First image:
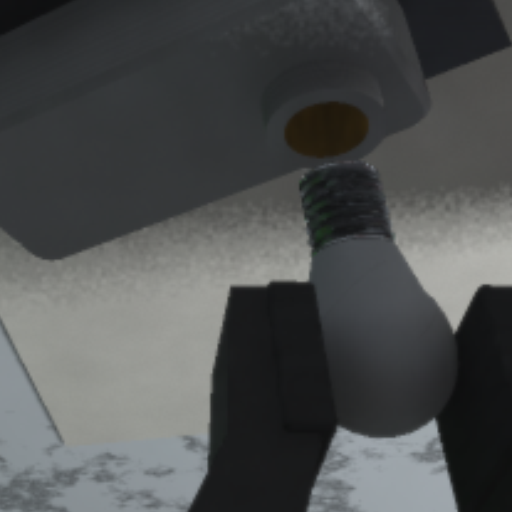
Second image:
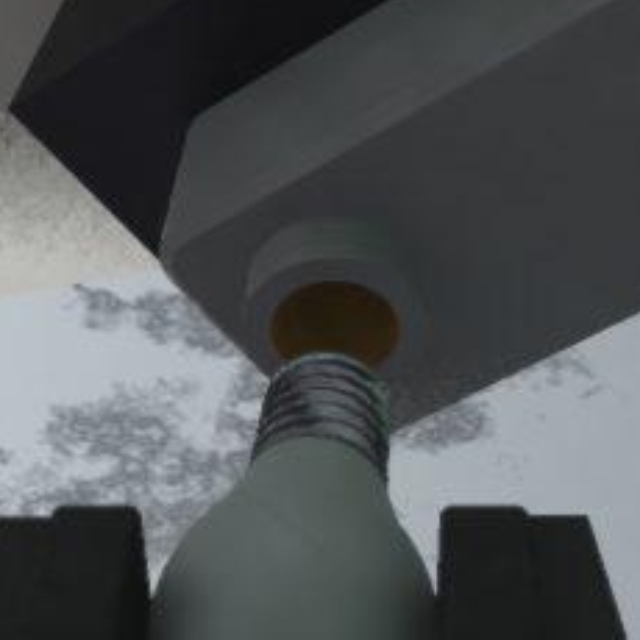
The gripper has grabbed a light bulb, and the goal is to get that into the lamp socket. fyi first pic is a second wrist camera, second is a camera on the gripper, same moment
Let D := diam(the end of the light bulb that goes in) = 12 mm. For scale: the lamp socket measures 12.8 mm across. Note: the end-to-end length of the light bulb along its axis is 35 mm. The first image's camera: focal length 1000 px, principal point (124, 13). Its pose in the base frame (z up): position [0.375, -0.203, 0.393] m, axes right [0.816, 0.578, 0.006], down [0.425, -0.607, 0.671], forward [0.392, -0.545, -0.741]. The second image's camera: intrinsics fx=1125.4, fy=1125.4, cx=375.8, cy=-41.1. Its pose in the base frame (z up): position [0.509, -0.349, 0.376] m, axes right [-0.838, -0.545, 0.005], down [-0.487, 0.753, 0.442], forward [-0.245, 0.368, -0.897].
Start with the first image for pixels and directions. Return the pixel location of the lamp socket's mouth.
(326, 130)

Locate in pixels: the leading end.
(338, 178)

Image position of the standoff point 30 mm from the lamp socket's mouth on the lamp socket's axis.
(362, 307)

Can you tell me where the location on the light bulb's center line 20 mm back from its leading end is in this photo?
(366, 314)

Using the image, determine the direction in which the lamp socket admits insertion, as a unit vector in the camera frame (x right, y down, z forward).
[-0.01, -0.67, 0.74]

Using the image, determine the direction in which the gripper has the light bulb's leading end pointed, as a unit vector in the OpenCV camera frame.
[-0.06, -0.80, 0.60]

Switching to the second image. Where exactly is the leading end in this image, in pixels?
(328, 404)

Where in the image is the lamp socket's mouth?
(334, 330)

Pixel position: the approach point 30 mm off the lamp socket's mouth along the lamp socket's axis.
(323, 627)

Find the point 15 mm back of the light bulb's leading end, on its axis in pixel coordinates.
(310, 527)

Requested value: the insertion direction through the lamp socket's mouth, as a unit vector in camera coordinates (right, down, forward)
[0.00, -0.44, 0.90]

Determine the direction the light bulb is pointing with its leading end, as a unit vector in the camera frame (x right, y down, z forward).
[0.06, -0.27, 0.96]

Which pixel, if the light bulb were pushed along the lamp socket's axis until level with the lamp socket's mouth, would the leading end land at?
(331, 330)

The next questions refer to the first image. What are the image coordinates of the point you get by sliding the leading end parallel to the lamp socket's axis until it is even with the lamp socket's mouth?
(328, 130)

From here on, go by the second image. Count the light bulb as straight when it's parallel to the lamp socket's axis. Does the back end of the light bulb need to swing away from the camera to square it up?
Yes

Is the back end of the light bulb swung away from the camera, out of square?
No

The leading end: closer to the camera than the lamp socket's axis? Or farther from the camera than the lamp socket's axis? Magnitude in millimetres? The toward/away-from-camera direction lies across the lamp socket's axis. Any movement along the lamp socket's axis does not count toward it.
0.0 mm

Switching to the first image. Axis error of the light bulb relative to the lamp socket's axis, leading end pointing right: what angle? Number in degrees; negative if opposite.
0
